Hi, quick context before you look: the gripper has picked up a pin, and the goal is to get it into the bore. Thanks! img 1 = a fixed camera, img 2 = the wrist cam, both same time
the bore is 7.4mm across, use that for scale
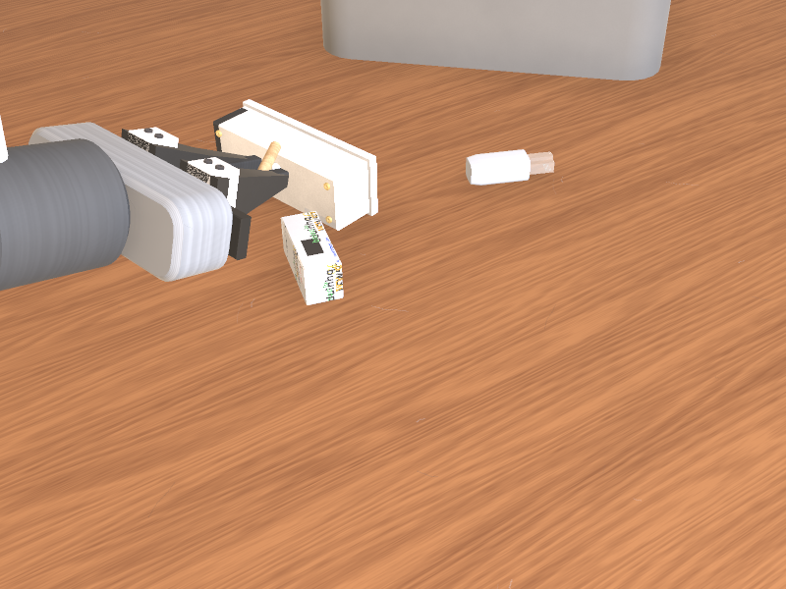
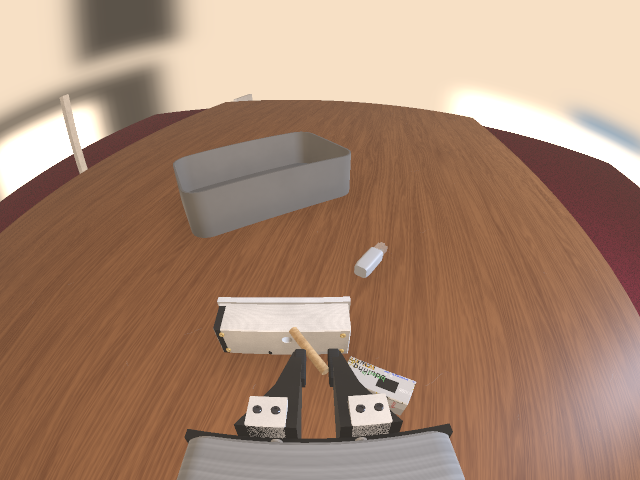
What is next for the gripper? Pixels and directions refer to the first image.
Swing the pin's rear end 19° up in the image and 27° away from the camera, pivoting on its leading end. Move the pin 11.1 mm down in the image and 15.4 mm away from the camera. Then slide it straight in.
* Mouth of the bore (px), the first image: [277, 169]
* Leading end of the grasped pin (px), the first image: [275, 146]
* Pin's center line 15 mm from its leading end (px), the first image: [268, 160]
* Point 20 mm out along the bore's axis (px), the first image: [249, 183]
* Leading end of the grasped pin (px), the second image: [292, 330]
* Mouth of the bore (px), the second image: [287, 340]
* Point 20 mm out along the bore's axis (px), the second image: [285, 364]
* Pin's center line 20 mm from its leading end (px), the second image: [309, 351]
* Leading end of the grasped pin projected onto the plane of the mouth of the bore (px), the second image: [293, 325]
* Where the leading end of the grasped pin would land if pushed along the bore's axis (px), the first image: [281, 143]
